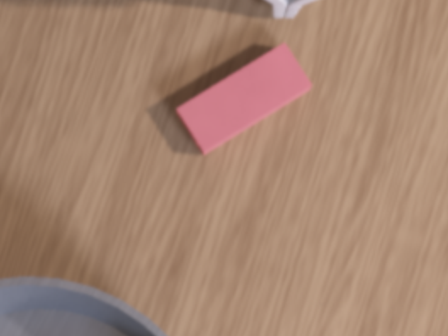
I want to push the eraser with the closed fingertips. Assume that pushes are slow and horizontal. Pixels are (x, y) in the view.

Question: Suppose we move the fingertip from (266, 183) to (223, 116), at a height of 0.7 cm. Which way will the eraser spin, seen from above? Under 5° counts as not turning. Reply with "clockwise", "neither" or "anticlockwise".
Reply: clockwise
